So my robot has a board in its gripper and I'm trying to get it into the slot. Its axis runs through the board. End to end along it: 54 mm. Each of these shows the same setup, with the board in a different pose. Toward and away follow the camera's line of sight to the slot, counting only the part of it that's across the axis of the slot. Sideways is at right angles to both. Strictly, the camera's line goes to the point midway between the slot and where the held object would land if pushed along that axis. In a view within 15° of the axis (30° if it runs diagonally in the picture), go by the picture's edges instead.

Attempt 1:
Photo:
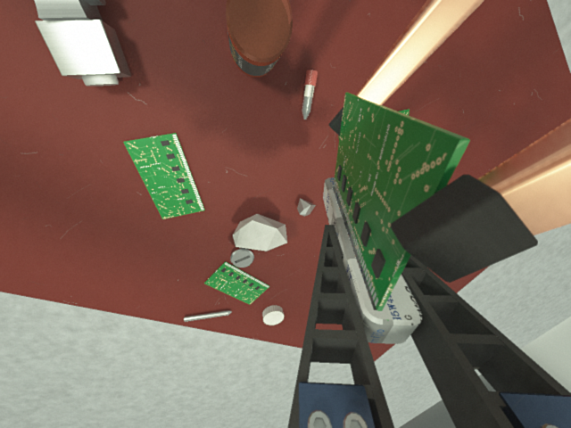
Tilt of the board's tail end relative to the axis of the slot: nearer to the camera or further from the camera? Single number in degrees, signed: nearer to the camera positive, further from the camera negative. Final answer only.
0
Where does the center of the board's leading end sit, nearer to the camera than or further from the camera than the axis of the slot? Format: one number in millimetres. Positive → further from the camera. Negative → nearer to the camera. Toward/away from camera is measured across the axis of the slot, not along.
-3.8
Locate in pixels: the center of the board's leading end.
(348, 222)
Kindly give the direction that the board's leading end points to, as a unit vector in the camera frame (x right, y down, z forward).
[0.04, 0.80, 0.60]
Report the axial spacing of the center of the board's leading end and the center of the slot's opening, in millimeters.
5.0

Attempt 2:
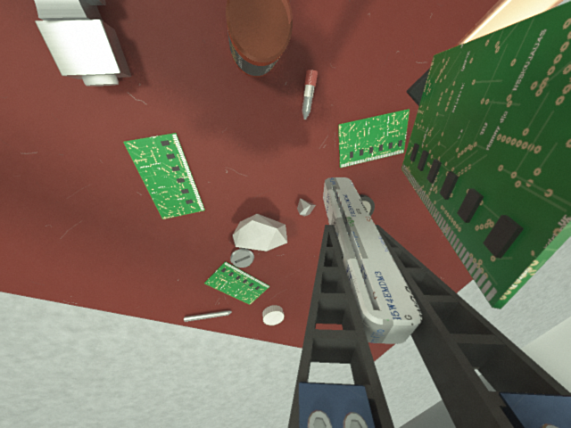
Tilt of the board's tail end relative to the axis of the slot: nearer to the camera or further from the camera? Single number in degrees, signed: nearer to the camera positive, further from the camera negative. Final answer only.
-3
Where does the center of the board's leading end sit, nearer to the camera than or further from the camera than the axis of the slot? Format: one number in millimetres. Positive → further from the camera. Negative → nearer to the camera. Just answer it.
-0.3
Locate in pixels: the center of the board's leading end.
(427, 206)
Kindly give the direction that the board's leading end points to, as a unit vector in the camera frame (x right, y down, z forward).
[0.05, 0.84, 0.54]
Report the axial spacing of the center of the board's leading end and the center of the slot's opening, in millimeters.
21.7

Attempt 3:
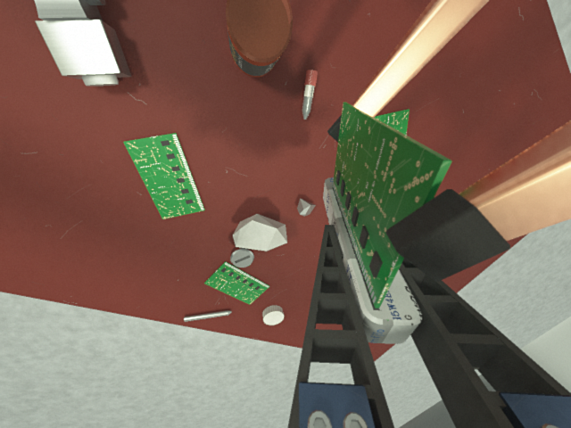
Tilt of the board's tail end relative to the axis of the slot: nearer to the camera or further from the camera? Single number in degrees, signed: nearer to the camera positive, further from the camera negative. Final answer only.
0
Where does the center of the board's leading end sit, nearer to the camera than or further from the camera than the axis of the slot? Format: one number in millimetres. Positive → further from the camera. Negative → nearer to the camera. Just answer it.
0.0
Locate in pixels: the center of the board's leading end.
(347, 225)
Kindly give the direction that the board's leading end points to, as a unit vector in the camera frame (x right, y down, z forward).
[0.04, 0.80, 0.60]
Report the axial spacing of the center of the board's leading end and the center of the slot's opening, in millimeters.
0.2

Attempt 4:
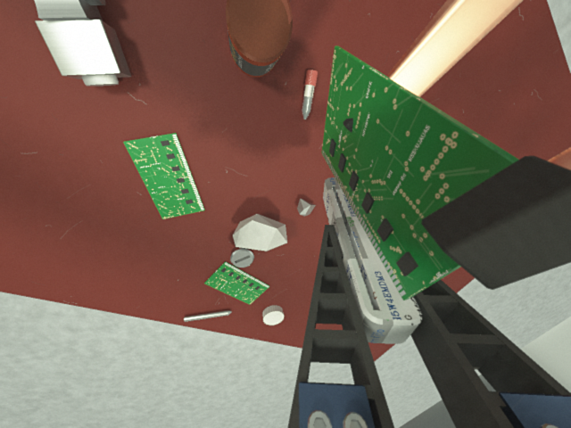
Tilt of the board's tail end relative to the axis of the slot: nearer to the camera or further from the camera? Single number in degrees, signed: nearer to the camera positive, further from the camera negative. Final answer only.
15
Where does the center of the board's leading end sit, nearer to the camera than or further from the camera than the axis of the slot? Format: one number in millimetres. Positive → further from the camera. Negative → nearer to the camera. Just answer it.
0.1
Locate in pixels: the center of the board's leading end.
(351, 205)
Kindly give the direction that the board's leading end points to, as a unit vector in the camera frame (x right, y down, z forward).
[0.06, 0.61, 0.79]
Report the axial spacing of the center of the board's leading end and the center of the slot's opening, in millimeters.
13.2
